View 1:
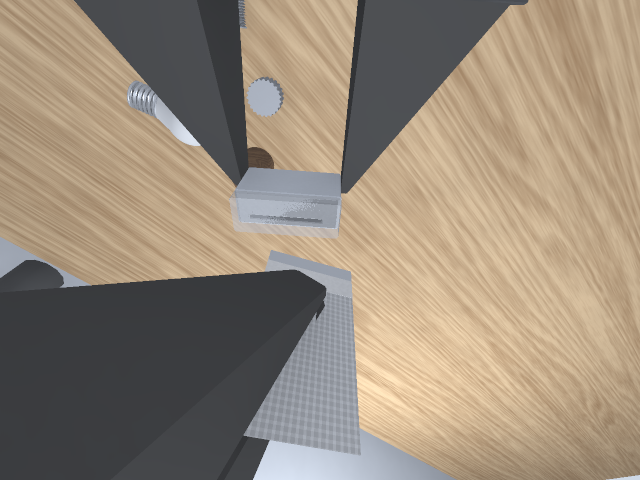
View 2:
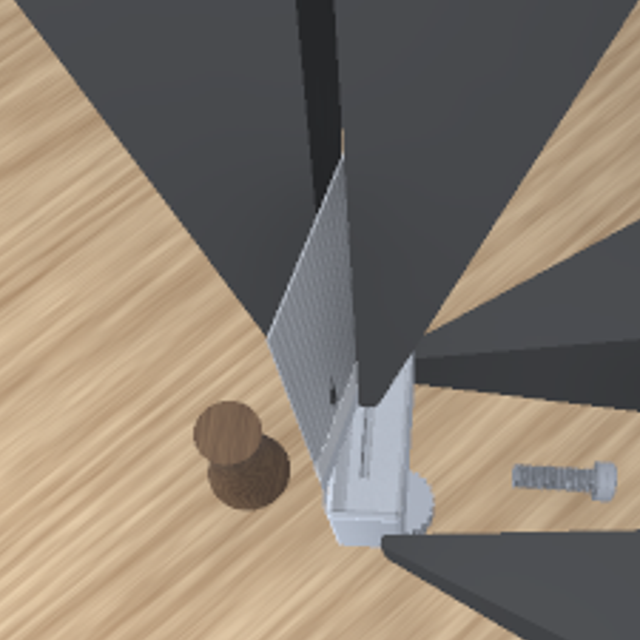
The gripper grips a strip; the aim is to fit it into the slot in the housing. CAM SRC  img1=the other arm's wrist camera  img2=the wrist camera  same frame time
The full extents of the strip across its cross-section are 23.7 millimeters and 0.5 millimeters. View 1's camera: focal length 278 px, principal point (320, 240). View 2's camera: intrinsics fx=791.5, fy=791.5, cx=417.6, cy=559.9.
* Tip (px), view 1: (311, 261)
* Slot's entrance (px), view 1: (285, 219)
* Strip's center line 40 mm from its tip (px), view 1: (294, 418)
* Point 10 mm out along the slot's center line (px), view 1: (280, 236)
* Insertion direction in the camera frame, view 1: [0.05, -0.61, 0.79]
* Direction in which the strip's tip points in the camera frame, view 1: [0.05, -0.61, 0.79]
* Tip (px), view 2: (350, 419)
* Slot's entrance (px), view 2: (368, 411)
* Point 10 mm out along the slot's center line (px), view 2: (364, 386)
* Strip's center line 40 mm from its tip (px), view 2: (315, 258)
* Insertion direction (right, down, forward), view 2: [0.01, 0.24, 0.97]
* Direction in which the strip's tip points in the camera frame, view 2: [0.01, 0.24, 0.97]
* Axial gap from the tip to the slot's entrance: 19.8 mm
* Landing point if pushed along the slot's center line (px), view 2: (360, 466)
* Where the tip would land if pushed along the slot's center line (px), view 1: (316, 222)
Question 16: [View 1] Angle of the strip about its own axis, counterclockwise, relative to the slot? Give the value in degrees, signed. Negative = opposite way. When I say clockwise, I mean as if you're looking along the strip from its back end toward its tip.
-15
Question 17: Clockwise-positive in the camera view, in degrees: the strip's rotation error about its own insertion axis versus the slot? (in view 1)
15°
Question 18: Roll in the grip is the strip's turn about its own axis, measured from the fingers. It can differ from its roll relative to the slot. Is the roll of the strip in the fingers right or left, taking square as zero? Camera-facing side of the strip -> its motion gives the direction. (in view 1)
Right
